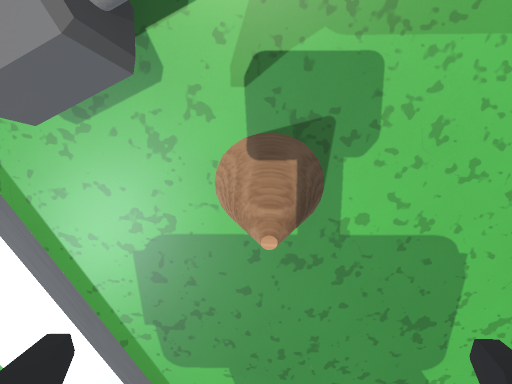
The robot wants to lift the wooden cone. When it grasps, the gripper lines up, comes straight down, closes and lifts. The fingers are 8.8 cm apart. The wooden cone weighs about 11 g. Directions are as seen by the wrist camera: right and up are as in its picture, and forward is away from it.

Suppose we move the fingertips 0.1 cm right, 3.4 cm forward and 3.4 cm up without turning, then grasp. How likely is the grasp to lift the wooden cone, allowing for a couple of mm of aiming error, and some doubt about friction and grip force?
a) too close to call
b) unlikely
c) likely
b
